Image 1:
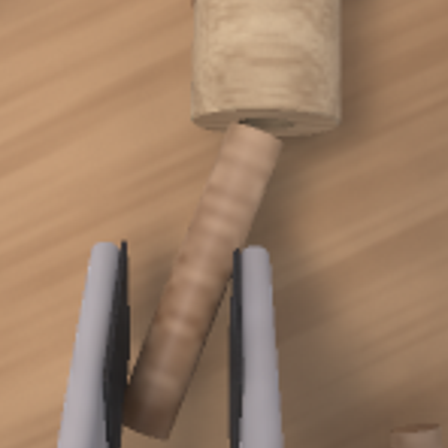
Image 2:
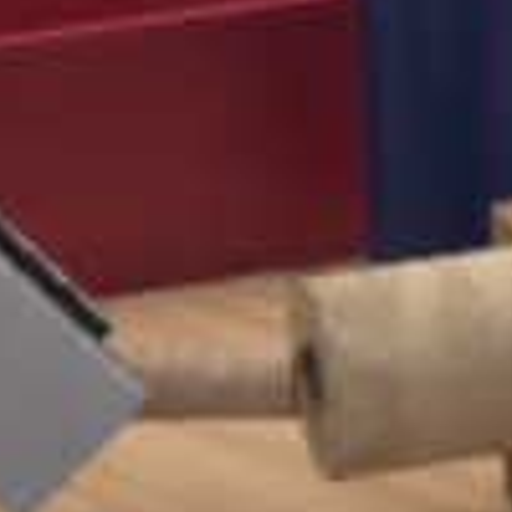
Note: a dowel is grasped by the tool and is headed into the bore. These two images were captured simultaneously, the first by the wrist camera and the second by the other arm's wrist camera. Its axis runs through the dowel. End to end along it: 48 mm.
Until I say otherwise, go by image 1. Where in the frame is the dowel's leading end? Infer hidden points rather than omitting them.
(256, 134)
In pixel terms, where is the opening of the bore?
(265, 123)
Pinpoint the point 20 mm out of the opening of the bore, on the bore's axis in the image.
(262, 255)
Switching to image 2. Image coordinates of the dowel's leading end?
(296, 379)
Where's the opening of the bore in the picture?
(313, 381)
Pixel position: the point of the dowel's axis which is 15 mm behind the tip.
(164, 382)
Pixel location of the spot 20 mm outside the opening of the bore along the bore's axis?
(139, 409)
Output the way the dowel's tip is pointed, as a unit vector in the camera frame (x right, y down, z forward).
[0.98, -0.04, -0.18]
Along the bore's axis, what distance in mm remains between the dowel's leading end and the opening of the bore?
2 mm
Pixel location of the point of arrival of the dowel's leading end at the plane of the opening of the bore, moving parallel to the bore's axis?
(310, 377)
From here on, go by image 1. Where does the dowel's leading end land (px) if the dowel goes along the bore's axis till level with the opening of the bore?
(256, 123)
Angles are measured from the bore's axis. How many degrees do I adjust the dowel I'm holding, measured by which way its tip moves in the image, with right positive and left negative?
-19.9°
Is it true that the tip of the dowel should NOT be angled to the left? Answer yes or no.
no
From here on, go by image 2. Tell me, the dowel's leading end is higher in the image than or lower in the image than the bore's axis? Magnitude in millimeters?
0 mm
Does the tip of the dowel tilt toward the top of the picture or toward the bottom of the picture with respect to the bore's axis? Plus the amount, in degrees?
down, 7.7 degrees
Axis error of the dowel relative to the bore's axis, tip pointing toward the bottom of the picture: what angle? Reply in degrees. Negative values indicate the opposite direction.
7.7
